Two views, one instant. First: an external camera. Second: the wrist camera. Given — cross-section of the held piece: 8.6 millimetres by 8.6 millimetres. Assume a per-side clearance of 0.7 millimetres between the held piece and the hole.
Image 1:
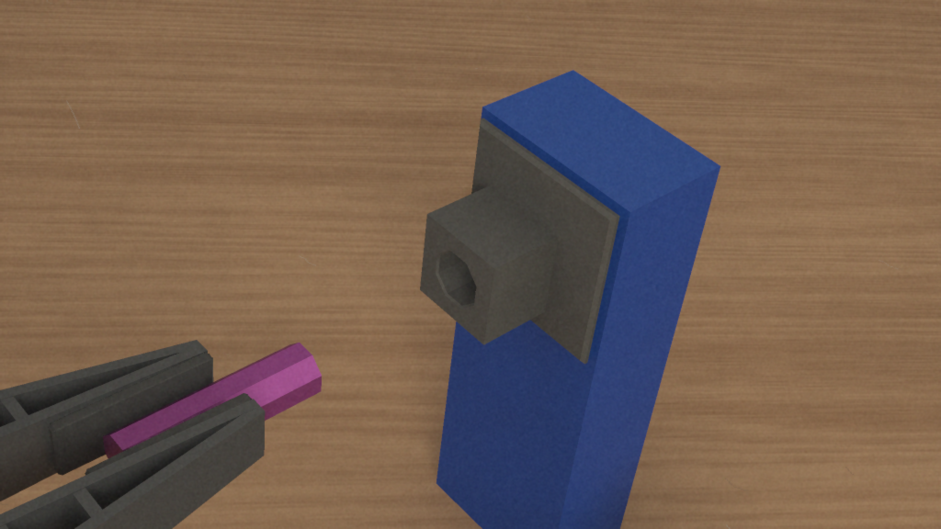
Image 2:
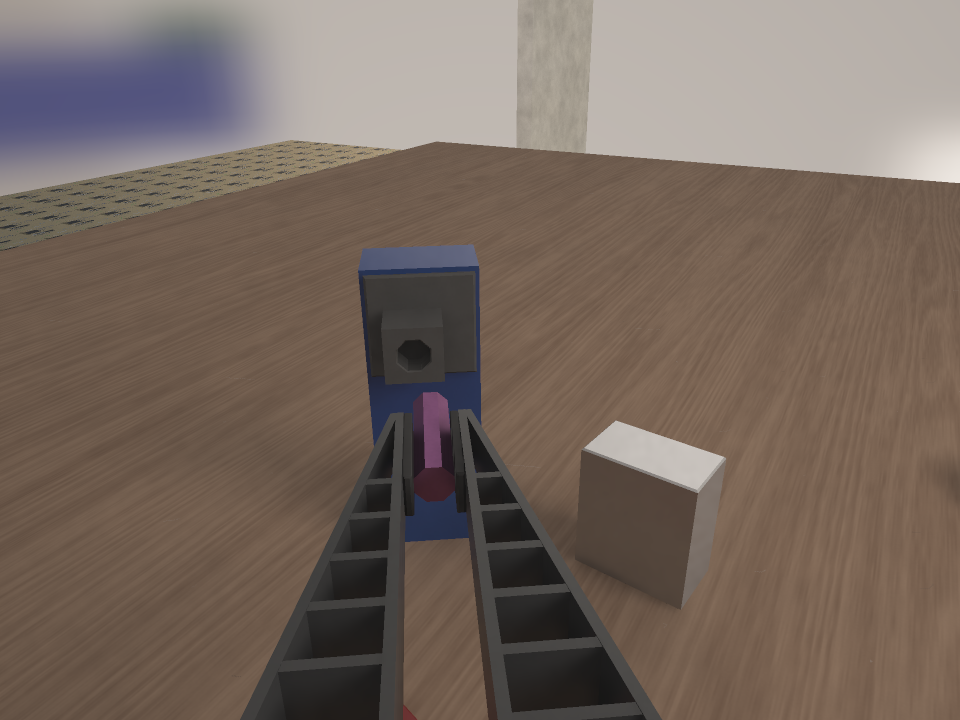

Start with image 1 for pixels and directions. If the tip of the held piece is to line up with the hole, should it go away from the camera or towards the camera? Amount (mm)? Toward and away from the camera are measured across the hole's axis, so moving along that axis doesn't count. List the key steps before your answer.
Image 1: tip at [305, 367], hole at [455, 279]
Image 2: tip at [430, 407], hole at [413, 356]
Let g be the gap along the axis, d the offset away from image 1's camera, and s the offset downward in image 1
s ≈ 1.9 mm
In image 1 it looks 27.7 mm out along the axis: 0.84 g + 0.54 d = 27.7
In image 2 it looks 4.2 mm across the axis (right is positive): -0.59 d + 0.81 s = 4.2
Solving: g = 35.9 mm, d = -4.5 mm
=> 4.5 mm away
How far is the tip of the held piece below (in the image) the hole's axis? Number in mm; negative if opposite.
1.9
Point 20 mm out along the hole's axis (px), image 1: [366, 324]
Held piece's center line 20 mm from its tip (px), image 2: [432, 450]
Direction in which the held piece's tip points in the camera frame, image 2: [-0.09, -0.43, 0.90]
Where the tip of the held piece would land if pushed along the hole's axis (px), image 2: [427, 348]
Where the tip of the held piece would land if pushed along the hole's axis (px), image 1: [472, 283]
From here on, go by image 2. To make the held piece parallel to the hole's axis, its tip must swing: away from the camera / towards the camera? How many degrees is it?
0 deg
